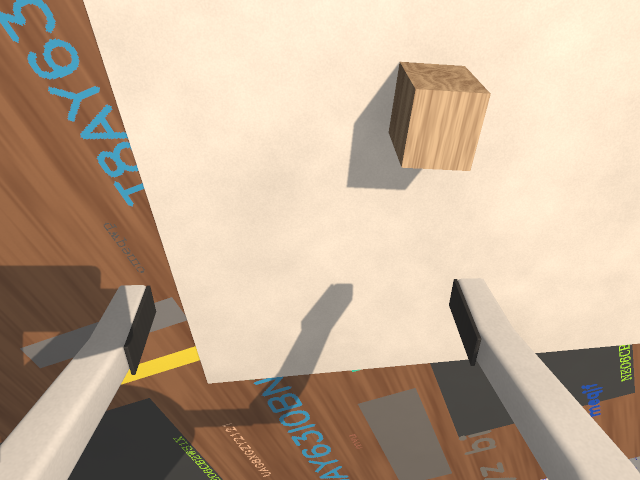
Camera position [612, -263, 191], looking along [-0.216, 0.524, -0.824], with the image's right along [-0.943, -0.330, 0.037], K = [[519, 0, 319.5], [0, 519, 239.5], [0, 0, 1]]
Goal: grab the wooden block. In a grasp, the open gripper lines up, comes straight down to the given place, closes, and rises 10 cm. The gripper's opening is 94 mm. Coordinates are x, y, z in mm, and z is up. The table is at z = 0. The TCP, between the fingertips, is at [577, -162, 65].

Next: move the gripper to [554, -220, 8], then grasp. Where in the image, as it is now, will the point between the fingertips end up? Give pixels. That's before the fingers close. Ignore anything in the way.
[415, 87]

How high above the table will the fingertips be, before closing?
8 mm

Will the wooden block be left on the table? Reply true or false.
false
